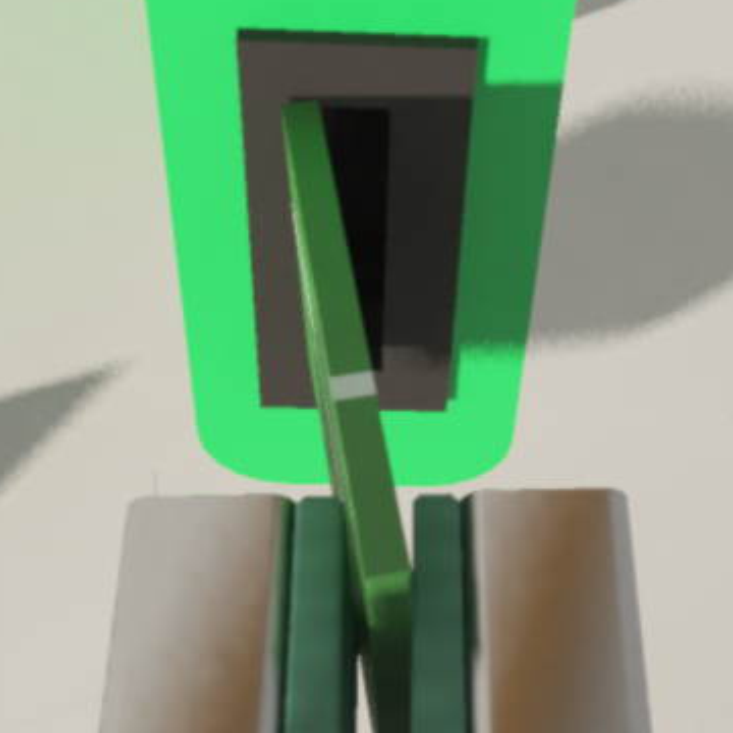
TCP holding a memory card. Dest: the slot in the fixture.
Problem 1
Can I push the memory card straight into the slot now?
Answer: No. Tilt the memory card's back end 11° left, pivoting on its leading end. Turn it 3° clockwise, as seen from its back end. Shift the memory card 2.8 mm right and 1.6 mm away from the camera. Then slide it straight in.
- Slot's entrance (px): (355, 251)
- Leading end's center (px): (312, 237)
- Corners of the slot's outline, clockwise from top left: (322, 106), (390, 108), (382, 371), (325, 369)
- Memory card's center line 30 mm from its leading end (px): (389, 664)
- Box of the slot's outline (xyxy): [322, 106, 390, 371]
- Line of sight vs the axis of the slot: 49°
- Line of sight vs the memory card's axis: 47°
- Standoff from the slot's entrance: 0.4 mm
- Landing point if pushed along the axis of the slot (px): (312, 232)
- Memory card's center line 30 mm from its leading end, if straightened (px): (276, 678)
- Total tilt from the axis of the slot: 11°
